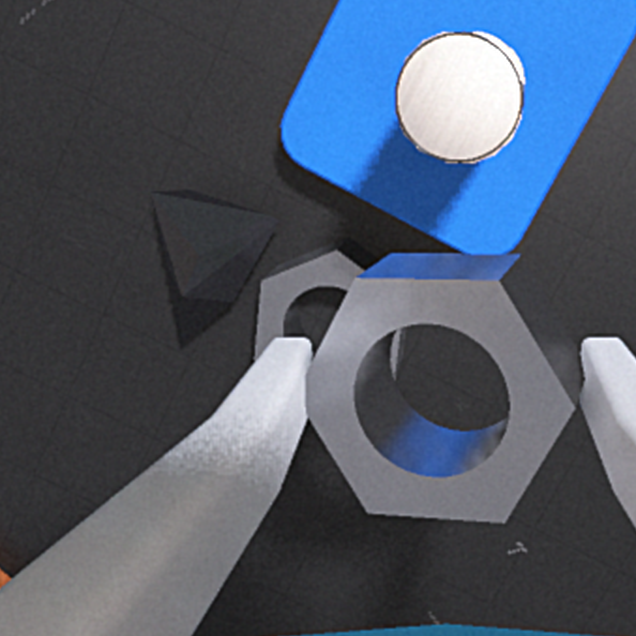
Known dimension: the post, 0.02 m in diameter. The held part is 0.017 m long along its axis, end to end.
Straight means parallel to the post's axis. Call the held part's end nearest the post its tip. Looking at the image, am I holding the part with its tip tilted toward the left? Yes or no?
No
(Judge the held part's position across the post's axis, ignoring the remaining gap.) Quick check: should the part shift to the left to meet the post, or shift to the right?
It should shift to the left.
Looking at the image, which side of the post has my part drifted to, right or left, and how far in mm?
Right, 1.0 mm
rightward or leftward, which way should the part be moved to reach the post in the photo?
leftward
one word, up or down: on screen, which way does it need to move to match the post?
up
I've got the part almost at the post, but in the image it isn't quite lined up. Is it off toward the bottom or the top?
bottom
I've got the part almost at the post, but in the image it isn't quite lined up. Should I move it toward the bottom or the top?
top
